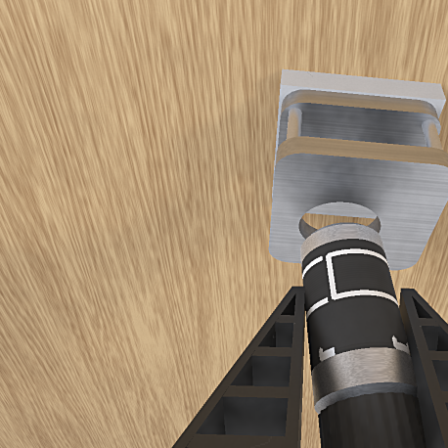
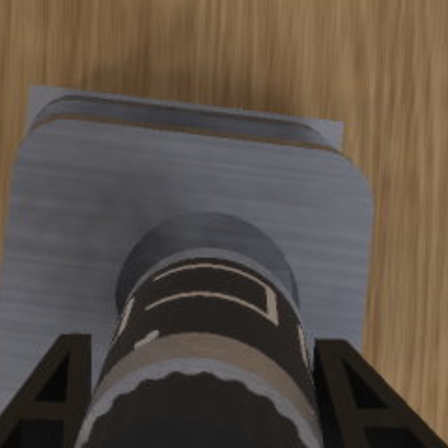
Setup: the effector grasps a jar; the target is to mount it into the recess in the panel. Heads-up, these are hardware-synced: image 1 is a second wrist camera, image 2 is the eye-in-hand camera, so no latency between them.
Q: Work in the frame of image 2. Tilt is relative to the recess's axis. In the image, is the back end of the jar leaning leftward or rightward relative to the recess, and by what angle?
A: Leftward, 7°
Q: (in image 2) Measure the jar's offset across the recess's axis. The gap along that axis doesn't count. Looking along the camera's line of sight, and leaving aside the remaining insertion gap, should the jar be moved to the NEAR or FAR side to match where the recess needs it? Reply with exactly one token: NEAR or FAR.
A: NEAR
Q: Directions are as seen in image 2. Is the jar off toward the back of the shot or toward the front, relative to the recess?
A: Toward the back
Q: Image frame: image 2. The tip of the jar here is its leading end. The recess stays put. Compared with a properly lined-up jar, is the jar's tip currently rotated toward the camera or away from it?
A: The tip is rotated 2° away from the camera.
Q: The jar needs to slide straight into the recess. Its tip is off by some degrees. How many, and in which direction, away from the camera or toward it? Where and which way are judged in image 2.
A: 2 degrees, away from the camera.
